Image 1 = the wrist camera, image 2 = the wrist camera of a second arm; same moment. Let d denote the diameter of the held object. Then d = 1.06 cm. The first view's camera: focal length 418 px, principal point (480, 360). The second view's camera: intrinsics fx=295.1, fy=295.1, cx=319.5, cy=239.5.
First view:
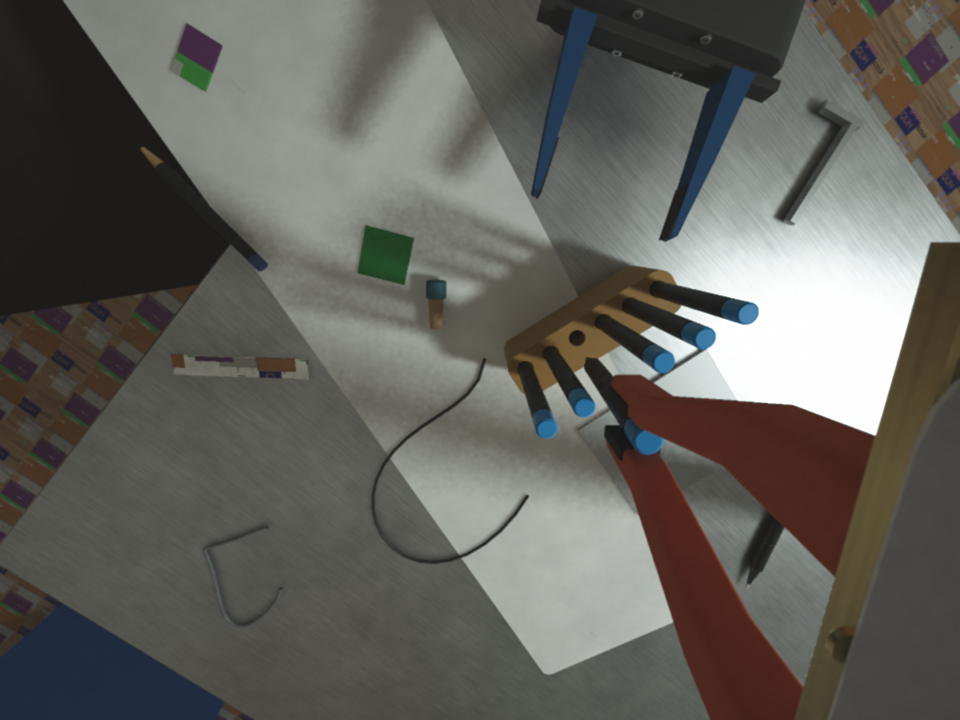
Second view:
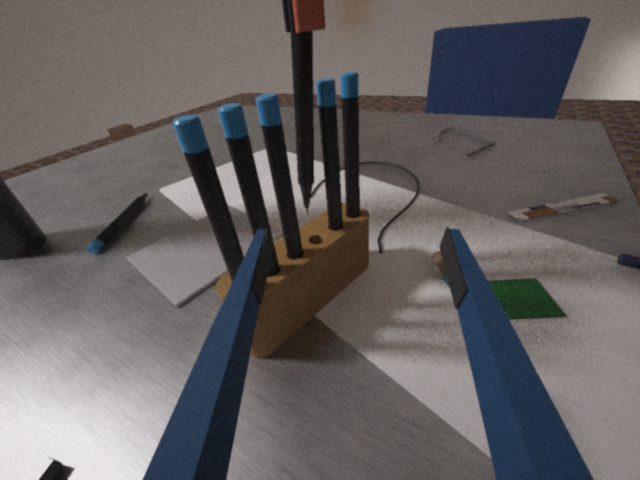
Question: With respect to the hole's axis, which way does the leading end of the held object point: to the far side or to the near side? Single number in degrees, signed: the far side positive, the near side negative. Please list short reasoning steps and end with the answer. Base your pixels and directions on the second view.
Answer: Leading end at (307, 214)
50 mm back along its center line: (304, 143)
If it were straight, that would be at (297, 143)
The difference has a component of 1.1 px to the near side
At about 0.56 px/mm, that's 1.1 / 0.56 = 2.0 mm
Its tail end leans asin(2.0 / 50) = 2° that way, so its leading end points to the far side
Final answer: 2

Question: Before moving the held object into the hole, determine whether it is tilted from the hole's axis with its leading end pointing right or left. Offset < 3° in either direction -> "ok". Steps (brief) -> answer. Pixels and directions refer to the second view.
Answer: Leading end at (307, 214)
50 mm back along its center line: (304, 143)
If it were straight, that would be at (297, 143)
The difference has a component of 7.7 px right
At about 1.7 px/mm, that's 7.7 / 1.7 = 4.5 mm
Its tail end leans asin(4.5 / 50) = 5° that way, so its leading end points left
Final answer: left

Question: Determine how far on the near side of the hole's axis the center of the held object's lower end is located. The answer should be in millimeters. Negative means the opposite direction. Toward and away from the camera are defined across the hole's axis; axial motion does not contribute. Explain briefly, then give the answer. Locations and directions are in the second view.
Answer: The second view: leading end at (307, 214), hole at (316, 239)
The first view: leading end at (586, 357), hole at (576, 338)
Let g be the gap along the axis, d the offset away from the second view's camera, and s the offset to the right in the second view
s ≈ -4.4 mm
In the second view it looks 17.6 mm out along the axis: 0.81 g + 0.59 d + 0.01 s = 17.6
In the first view it looks -4.3 mm across the axis (right is positive): -0.81 d - 0.59 s = -4.3
Solving: g = 15.6 mm, d = 8.5 mm
Final answer: -8.5
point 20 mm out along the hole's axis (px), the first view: (583, 345)
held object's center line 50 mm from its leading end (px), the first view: (601, 377)
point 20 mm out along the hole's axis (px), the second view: (313, 215)
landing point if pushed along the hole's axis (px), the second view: (309, 233)
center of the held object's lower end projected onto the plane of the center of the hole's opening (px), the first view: (580, 351)

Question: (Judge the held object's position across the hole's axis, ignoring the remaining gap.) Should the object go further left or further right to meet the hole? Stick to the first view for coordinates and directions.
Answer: left

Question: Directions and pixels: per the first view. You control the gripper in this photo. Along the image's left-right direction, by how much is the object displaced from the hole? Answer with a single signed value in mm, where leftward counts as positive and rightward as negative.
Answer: -3.2 mm
